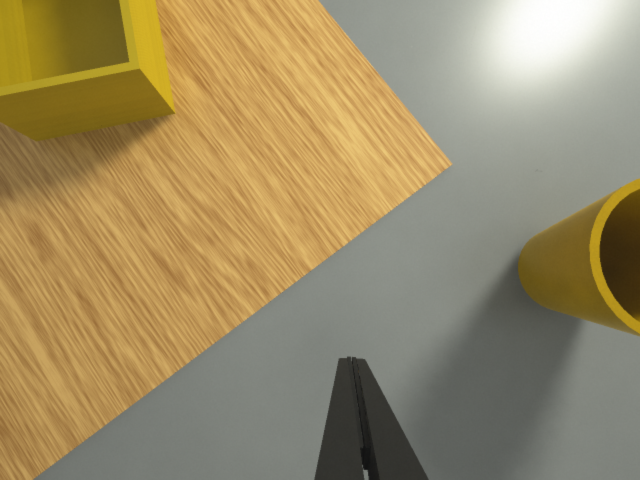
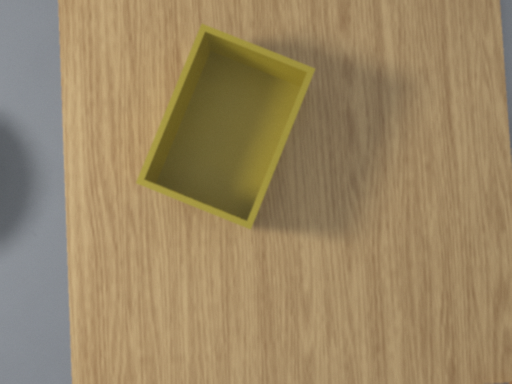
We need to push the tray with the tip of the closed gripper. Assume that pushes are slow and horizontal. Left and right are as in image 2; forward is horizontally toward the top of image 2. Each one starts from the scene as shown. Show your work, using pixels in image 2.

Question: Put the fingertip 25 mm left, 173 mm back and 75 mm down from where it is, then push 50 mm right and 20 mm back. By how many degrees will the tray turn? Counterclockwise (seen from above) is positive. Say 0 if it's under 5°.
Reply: Center of mass: [228, 132]
Path: [158, 73] to [233, 103]
Looking along the push, its line passes 19 mm left of the center of mass.
Pushing on the left turns it clockwise.
Answer: -30

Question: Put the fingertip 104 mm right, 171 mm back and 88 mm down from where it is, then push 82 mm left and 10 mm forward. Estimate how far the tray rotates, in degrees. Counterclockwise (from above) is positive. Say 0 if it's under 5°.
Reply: Center of mass: [228, 132]
Path: [346, 75] to [228, 60]
Looking along the push, its line passes 51 mm right of the center of mass.
Pushing on the right turns it counterclockwise.
Answer: 10
